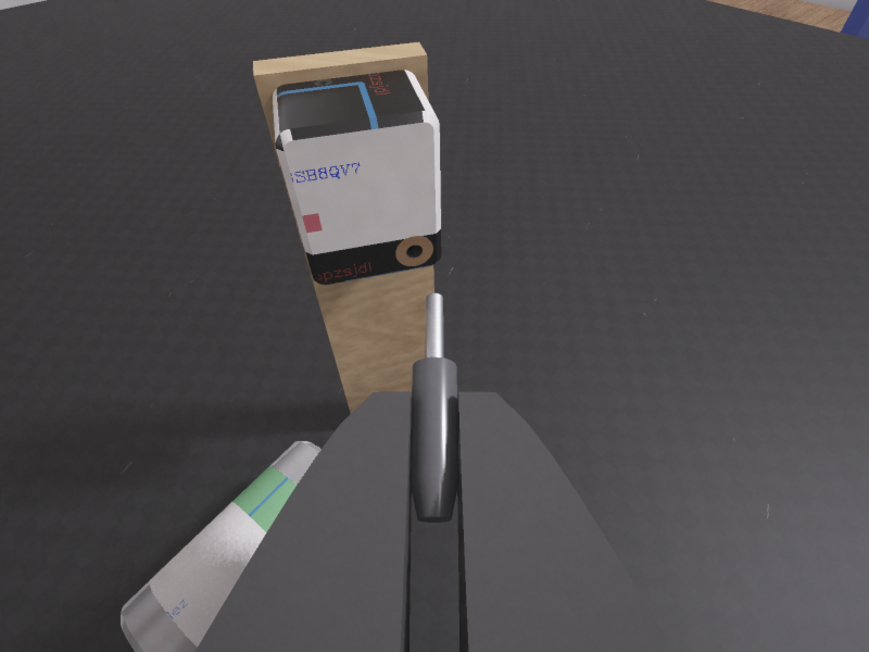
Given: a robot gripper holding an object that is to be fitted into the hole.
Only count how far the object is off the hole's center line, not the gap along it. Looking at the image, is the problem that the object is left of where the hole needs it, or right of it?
It's right of it.

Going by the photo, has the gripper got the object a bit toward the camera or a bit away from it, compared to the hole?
A bit toward the camera, 3.8 mm.

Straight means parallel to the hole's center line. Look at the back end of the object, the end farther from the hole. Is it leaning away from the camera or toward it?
Away

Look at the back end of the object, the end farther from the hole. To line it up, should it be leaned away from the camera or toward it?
Toward it

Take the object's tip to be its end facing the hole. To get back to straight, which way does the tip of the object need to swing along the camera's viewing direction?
Away from the camera

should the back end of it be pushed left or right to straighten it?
right

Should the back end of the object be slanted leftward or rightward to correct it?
It should be slanted rightward.

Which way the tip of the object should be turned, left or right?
It should be turned to the left.
